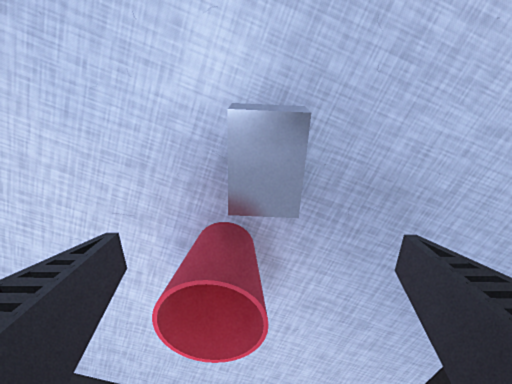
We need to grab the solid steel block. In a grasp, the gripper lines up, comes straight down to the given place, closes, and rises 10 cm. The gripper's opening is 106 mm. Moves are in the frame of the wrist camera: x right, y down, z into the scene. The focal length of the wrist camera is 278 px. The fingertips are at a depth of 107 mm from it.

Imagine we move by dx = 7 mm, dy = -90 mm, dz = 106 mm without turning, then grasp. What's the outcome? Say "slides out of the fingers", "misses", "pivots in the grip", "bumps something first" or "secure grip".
pivots in the grip

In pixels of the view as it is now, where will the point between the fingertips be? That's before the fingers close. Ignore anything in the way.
[267, 104]

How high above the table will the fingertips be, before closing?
13 mm

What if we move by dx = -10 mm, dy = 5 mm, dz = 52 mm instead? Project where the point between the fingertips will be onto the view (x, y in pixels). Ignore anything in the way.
[242, 240]
